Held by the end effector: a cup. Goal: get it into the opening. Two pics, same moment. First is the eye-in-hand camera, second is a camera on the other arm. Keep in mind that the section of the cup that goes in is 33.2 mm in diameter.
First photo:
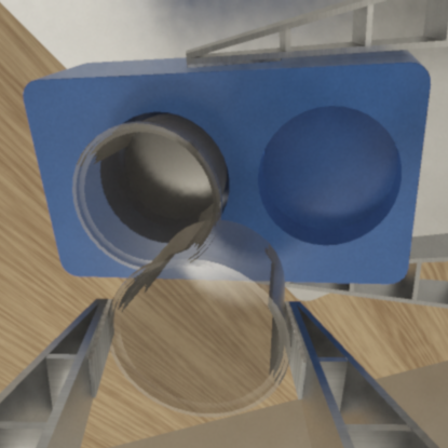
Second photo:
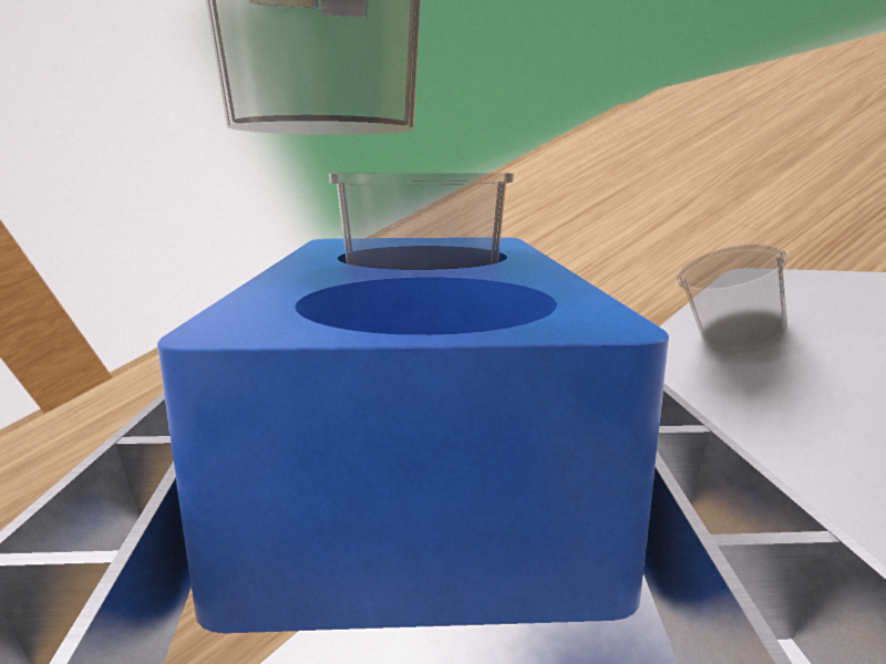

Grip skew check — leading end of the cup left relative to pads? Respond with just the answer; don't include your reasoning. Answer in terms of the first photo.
No
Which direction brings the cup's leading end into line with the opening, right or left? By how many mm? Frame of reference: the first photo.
21.5 mm right
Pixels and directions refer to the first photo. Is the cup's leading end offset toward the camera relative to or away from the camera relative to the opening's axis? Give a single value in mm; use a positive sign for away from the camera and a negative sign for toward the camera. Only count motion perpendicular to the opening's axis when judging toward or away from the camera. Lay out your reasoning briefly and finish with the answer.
The first photo: leading end at (221, 280), opening at (328, 180)
The second photo: leading end at (323, 128), opening at (426, 299)
Let g be the gap along the axis, d the offset away from the first photo's camera, and s the offset to the right in the first photo
s ≈ -21.5 mm
In the first photo it looks 25.3 mm out along the axis: 0.29 g + 0.93 d + 0.22 s = 25.3
In the second photo it looks 31.4 mm out along the axis: 0.98 g + 0.05 d - 0.21 s = 31.4
Solving: g = 26.2 mm, d = 24.1 mm
Final answer: 24.1
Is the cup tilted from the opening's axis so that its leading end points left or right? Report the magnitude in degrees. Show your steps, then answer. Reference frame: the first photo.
Leading end at (221, 280)
30 mm back along its center line: (196, 342)
If it were straight, that would be at (196, 342)
The difference has a component of 0.0 px right
At about 4.6 px/mm, that's 0.0 / 4.6 = 0.0 mm
Its tail end leans asin(0.0 / 30) = 0° that way
Final answer: 0 deg
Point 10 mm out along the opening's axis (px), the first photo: (327, 191)
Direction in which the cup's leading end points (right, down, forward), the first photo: [0.18, -0.52, 0.84]
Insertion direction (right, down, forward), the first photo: [0.18, -0.52, 0.84]
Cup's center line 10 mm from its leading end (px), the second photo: (319, 69)
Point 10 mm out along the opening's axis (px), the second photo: (426, 233)
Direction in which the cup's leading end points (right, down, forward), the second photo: [0.00, 0.96, 0.27]
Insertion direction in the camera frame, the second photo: [0.00, 0.96, 0.27]
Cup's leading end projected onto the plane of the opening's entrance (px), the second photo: (330, 271)
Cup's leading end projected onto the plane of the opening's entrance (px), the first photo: (236, 240)
